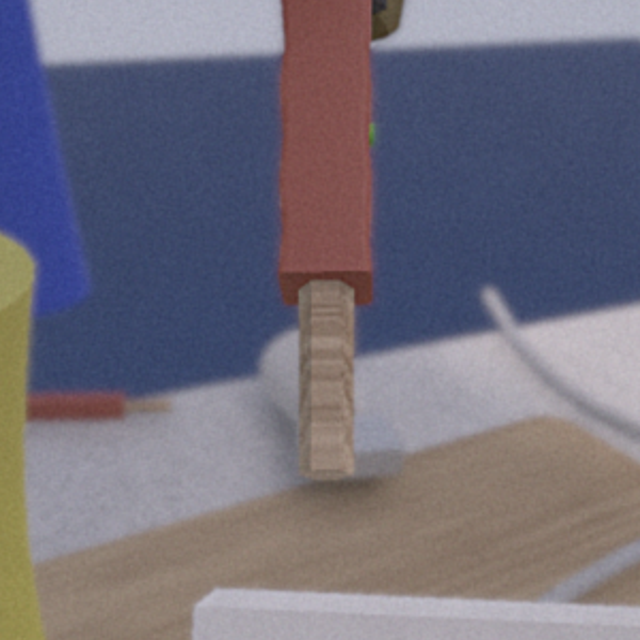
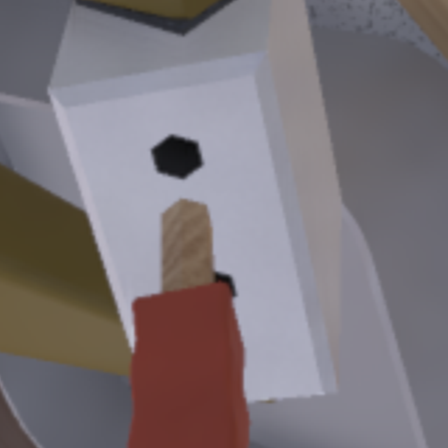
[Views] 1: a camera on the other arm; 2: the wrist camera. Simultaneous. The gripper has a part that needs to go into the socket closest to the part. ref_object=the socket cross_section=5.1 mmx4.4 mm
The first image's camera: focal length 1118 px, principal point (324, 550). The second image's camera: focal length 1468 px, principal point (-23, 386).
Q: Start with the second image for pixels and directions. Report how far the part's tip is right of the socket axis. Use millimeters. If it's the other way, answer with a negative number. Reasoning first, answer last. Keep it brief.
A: Tip at (186, 218), socket at (177, 157)
Gap along the axis ≈ 9.6 mm
Pushed straight in, it lands at (195, 155)
Its miss has a component of 17.8 px right
Scale that way ≈ 11.21 px/mm
Offset = 17.8 / 11.21 = 1.6 mm
Final answer: 1.6

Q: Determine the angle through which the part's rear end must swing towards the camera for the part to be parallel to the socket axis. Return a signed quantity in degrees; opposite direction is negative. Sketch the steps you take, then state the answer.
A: If it were straight, the part would be seen about 37° from end-on
It's seen about 33° from end-on
Its rear end leans 37 - 33 = 4° closer to the camera, so its tip points farther from the camera
Final answer: -4

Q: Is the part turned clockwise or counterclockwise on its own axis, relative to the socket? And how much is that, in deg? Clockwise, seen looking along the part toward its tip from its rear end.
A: 0°
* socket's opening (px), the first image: (319, 593)
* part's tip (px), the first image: (326, 474)
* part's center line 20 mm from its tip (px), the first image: (326, 240)
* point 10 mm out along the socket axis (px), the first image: (324, 467)
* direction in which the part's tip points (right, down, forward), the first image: [0.00, 0.99, -0.15]
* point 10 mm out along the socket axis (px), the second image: (166, 223)
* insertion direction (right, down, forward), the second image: [0.18, -0.68, 0.71]
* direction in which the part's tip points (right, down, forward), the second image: [0.10, -0.63, 0.77]
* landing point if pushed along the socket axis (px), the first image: (320, 593)
